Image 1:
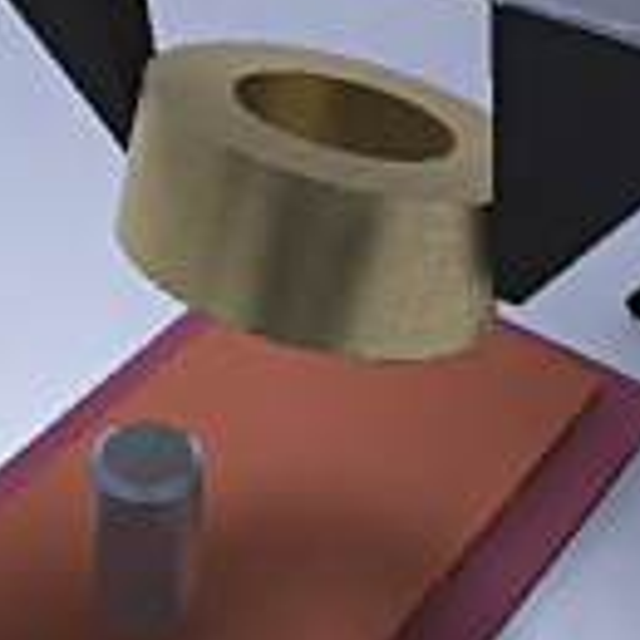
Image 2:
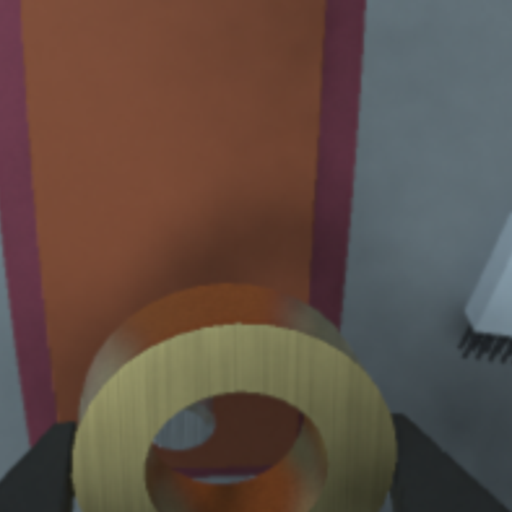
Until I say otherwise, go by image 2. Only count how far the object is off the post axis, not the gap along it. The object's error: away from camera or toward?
Toward the camera.
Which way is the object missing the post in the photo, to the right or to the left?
It's missing it to the right.
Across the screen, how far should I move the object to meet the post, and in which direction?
7.9 mm to the left
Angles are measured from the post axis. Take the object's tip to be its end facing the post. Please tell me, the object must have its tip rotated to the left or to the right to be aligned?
To the right.
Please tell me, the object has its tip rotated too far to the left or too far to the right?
Too far to the left.
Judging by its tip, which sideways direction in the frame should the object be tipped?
Right
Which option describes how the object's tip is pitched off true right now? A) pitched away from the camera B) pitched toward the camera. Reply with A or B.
A
